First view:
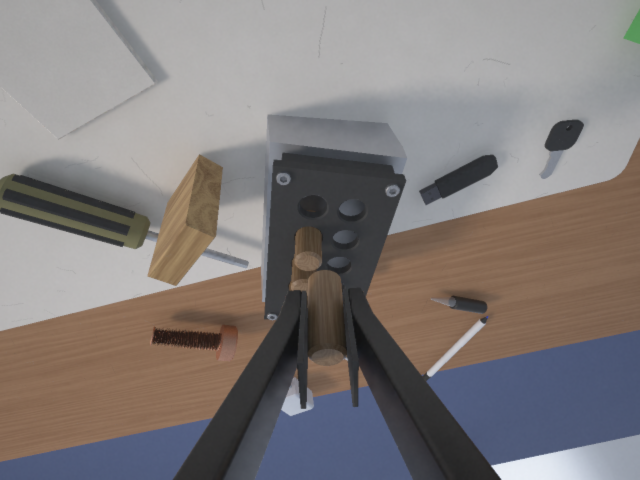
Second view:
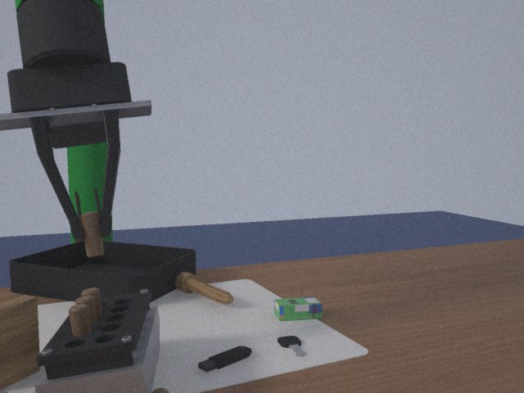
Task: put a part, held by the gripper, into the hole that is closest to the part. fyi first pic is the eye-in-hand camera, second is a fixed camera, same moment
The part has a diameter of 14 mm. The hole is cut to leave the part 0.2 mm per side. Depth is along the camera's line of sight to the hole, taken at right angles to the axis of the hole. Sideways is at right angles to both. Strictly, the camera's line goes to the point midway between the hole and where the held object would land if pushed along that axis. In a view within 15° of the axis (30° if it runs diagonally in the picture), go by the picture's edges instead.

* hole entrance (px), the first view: [313, 207]
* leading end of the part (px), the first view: [324, 279]
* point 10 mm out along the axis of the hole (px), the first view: [313, 220]
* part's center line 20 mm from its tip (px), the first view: [325, 318]
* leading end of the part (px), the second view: [95, 255]
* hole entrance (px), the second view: [99, 304]
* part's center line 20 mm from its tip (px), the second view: [92, 232]
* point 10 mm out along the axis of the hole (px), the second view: [97, 293]
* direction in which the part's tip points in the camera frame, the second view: [0.12, 0.99, 0.12]
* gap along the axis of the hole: 44 mm
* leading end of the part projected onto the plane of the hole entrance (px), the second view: [104, 305]
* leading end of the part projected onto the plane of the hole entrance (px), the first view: [322, 215]
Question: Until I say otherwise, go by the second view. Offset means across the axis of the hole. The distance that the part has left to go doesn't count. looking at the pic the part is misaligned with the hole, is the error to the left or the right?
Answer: to the right
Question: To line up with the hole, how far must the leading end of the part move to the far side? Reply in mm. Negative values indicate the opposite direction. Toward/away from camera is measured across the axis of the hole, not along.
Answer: 5
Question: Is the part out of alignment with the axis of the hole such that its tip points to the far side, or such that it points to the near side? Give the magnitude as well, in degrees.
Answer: 0 degrees
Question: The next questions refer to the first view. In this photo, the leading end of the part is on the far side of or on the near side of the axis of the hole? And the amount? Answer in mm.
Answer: 5 mm to the far side
